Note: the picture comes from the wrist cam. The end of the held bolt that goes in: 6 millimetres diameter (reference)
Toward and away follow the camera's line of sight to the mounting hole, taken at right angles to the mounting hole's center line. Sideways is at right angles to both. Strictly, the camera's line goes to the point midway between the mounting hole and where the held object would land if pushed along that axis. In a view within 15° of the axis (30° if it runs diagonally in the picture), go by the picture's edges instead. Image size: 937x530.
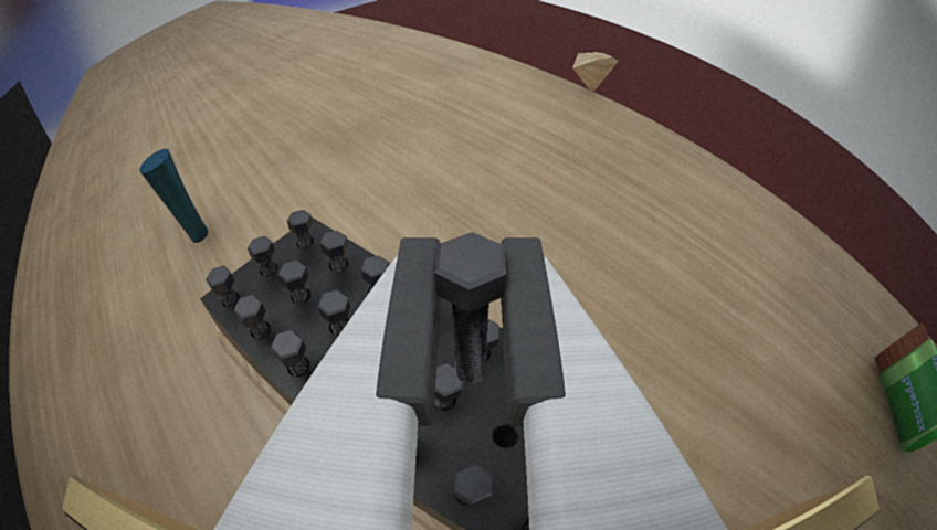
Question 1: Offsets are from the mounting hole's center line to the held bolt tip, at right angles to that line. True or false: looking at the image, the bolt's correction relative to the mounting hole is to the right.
True
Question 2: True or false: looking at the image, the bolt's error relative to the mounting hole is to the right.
False
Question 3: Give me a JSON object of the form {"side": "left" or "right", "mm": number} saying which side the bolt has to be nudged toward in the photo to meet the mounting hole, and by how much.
{"side": "right", "mm": 13.8}
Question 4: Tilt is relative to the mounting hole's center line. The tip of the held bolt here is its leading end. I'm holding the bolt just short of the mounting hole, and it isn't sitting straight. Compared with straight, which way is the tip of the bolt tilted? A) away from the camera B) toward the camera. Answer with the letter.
A
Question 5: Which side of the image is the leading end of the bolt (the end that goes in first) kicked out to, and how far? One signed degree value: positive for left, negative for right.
-5°
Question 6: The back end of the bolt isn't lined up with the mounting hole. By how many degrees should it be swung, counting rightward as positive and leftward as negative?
+5°
